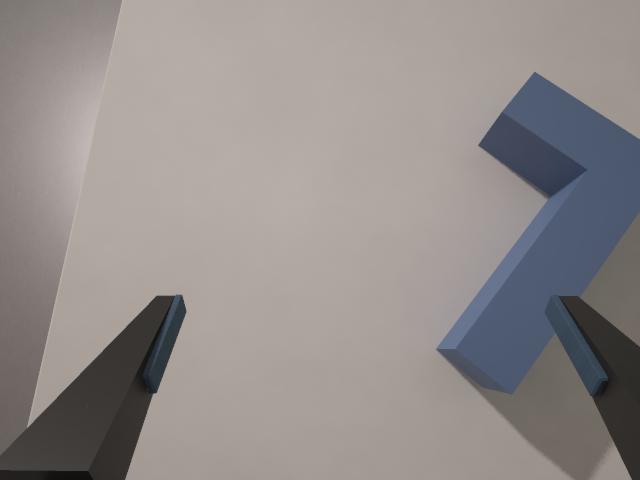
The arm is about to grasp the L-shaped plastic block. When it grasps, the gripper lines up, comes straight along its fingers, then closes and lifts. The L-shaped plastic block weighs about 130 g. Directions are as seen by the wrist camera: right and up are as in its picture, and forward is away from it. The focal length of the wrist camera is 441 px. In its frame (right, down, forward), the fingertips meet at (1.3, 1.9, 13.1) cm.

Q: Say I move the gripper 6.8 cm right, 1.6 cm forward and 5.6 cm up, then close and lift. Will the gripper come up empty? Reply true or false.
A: true
